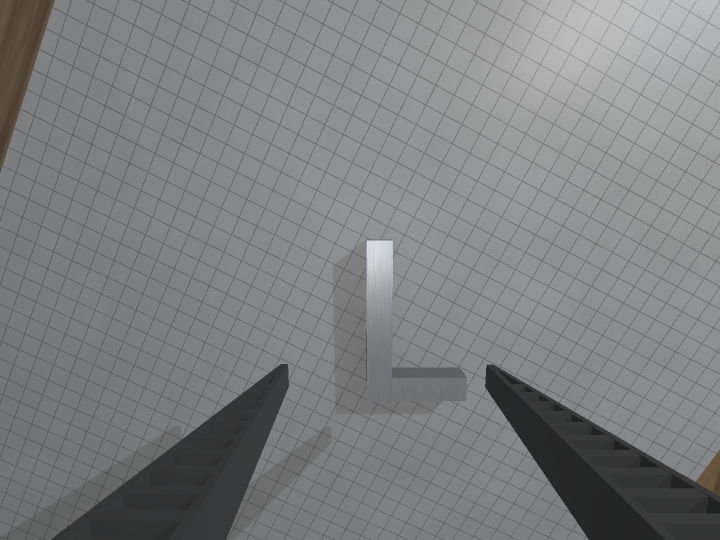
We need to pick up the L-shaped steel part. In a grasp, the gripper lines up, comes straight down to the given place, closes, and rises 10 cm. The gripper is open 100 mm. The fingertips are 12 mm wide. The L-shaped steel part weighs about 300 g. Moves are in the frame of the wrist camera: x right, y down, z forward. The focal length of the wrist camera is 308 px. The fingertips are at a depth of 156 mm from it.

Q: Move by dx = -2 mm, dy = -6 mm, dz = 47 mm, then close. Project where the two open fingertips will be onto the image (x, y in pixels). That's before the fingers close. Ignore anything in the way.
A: [302, 342] and [453, 342]

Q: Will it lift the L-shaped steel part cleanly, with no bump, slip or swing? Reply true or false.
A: true
